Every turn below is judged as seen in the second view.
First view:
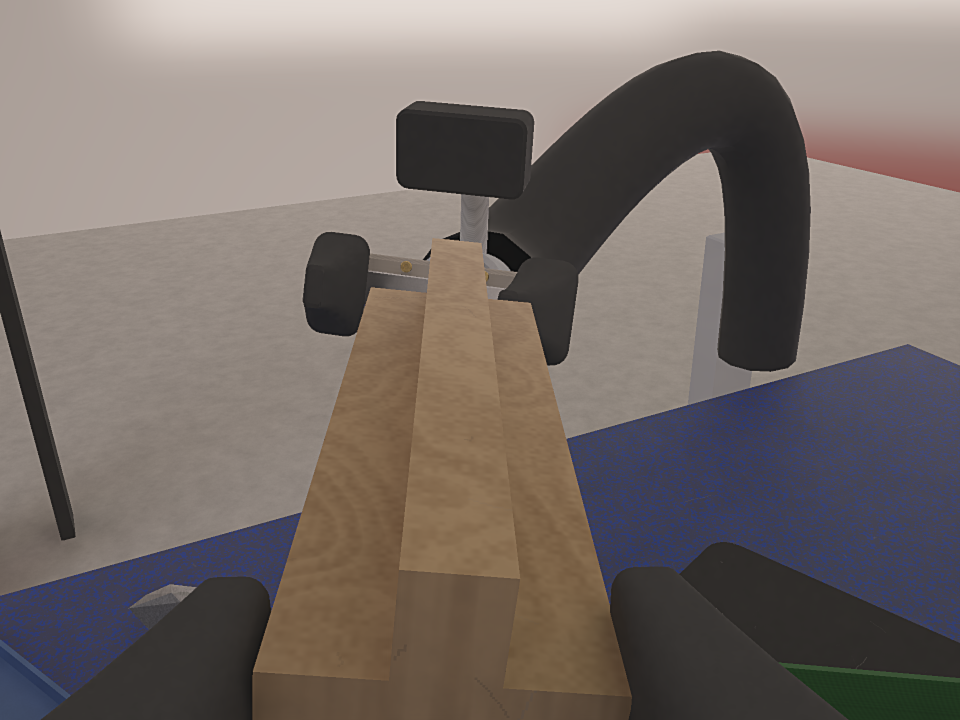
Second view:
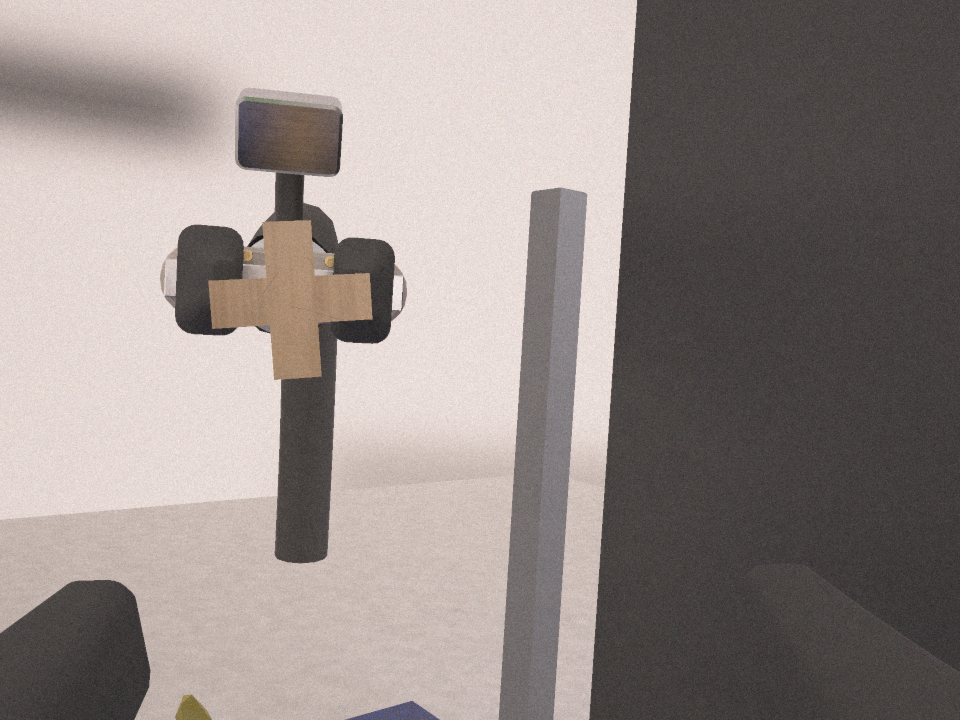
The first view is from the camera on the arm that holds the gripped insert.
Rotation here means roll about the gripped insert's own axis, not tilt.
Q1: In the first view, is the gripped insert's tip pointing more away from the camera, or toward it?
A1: Away
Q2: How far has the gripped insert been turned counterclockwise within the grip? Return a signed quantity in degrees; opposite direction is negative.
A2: 7
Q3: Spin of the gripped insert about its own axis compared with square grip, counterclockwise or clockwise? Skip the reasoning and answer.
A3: Counterclockwise
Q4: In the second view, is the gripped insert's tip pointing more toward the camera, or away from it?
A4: Toward
